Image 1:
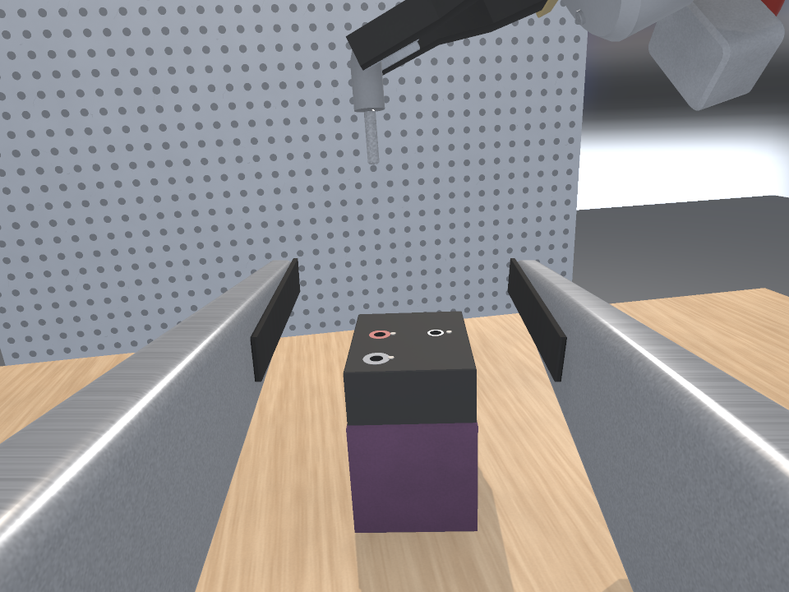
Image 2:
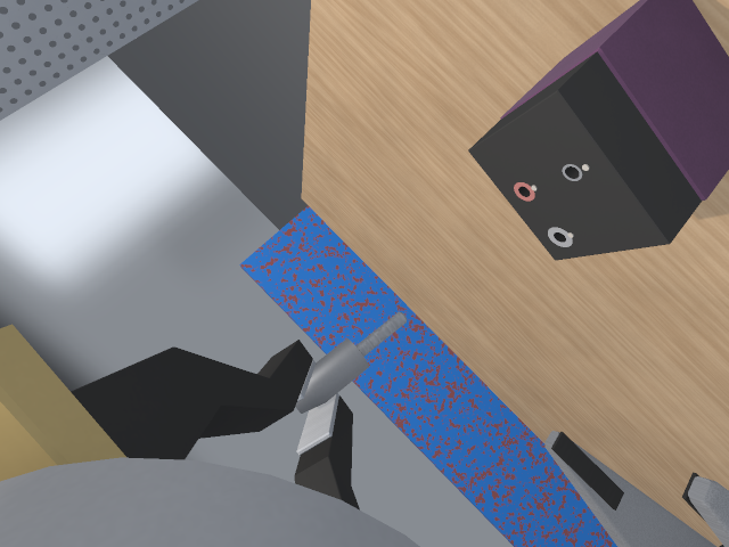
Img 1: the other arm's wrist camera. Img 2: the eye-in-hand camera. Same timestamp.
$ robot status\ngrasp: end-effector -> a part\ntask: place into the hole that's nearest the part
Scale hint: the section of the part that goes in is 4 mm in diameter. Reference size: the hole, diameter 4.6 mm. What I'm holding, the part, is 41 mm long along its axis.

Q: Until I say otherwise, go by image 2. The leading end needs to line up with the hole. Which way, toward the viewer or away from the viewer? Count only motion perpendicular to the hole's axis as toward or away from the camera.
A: away
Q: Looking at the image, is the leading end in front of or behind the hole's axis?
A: in front
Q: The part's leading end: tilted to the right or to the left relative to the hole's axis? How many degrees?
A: right, 7°
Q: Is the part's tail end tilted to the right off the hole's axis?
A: no
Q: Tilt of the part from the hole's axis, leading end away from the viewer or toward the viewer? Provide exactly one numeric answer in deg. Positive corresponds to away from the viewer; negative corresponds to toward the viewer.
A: 0
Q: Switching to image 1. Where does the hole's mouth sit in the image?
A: (379, 334)
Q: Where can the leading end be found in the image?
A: (373, 164)
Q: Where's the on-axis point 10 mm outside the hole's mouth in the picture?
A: (378, 310)
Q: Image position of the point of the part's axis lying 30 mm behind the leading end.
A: (366, 72)
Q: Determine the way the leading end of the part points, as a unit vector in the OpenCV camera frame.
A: [0.07, 0.98, 0.19]
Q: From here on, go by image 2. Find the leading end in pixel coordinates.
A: (403, 315)
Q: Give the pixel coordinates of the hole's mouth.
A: (524, 191)
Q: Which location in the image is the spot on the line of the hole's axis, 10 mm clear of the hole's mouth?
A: (507, 209)
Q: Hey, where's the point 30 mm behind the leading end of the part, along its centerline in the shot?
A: (325, 378)
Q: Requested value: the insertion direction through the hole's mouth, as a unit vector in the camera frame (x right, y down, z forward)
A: [0.69, -0.67, 0.27]
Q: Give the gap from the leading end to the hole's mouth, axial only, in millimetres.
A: 63.6 mm
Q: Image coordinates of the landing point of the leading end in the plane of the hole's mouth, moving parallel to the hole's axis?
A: (524, 188)
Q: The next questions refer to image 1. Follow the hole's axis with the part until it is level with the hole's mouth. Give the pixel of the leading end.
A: (383, 333)
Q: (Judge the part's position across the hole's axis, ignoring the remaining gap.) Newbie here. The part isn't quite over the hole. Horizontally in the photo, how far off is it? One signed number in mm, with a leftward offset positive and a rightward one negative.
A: -1.3 mm
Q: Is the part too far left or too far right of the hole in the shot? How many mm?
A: Right, 1.3 mm
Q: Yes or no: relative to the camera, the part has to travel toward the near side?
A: Yes
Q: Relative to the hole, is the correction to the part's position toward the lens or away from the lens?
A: Toward the lens
